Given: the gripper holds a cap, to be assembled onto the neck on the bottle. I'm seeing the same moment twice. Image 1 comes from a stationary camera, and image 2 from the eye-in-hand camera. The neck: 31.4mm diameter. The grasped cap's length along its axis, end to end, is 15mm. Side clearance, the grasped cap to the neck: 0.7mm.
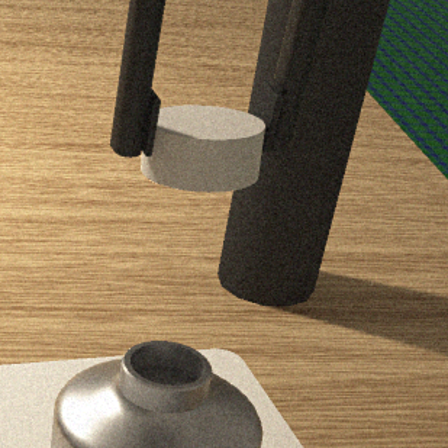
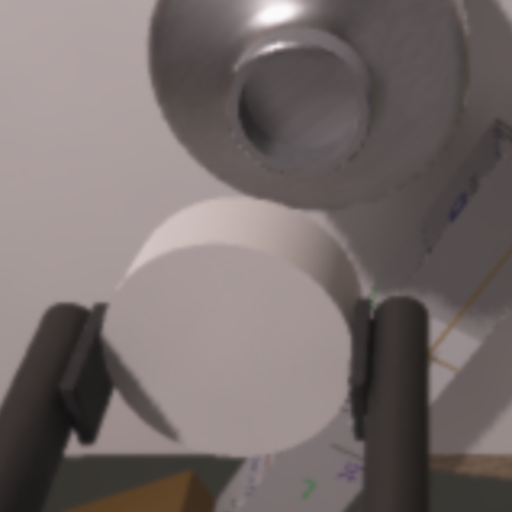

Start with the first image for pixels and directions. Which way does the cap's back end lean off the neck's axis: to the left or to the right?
Left
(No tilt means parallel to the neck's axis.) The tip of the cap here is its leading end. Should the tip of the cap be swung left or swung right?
It should be swung left.
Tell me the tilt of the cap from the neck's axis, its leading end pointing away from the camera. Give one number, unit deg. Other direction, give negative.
-4
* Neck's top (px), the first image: [167, 364]
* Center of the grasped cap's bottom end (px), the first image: [199, 172]
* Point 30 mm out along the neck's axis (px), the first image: [180, 286]
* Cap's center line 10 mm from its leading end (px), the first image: [202, 139]
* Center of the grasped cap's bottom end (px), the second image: [248, 301]
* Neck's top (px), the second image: [298, 113]
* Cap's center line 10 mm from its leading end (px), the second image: [235, 336]
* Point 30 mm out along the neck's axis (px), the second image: [280, 181]
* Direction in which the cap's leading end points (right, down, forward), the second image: [0.03, -0.44, 0.90]
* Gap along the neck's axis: 69.0 mm
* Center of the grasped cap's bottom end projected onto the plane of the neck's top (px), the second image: [298, 112]
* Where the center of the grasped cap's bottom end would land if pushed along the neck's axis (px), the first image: [167, 363]
